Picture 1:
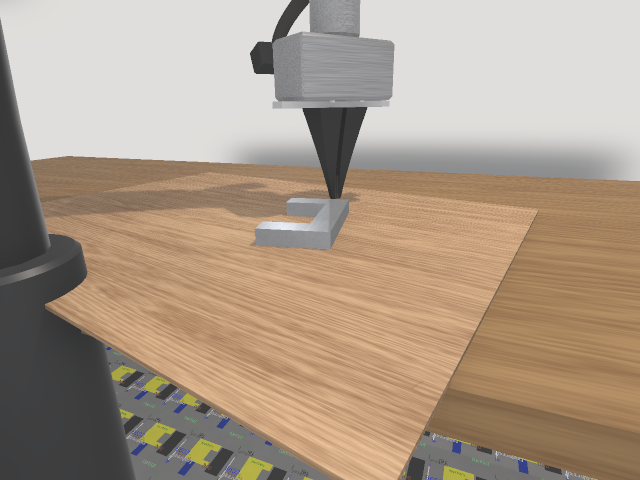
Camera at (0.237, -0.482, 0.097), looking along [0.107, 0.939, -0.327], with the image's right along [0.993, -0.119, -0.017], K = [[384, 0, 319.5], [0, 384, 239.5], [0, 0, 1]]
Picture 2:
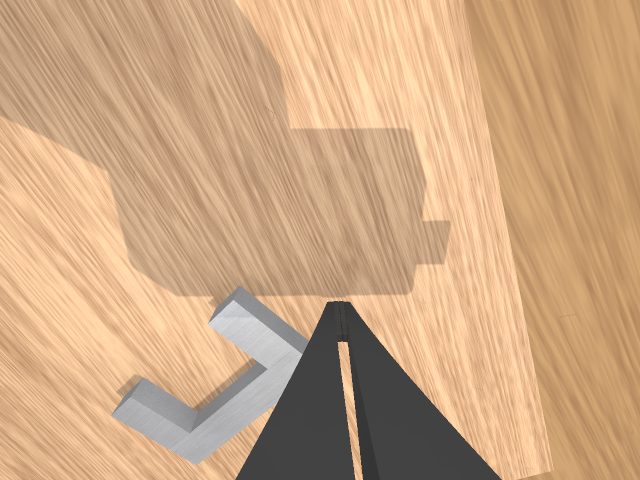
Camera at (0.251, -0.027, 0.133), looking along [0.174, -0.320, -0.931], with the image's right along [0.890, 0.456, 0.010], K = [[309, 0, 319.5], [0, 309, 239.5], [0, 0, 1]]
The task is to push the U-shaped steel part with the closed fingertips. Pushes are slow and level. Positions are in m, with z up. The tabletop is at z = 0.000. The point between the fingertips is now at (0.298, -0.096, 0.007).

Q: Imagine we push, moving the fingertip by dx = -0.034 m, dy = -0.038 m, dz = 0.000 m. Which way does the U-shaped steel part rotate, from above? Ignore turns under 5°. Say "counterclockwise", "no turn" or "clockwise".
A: counterclockwise

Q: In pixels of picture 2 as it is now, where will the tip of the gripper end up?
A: (243, 336)

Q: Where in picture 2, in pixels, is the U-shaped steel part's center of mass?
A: (226, 389)
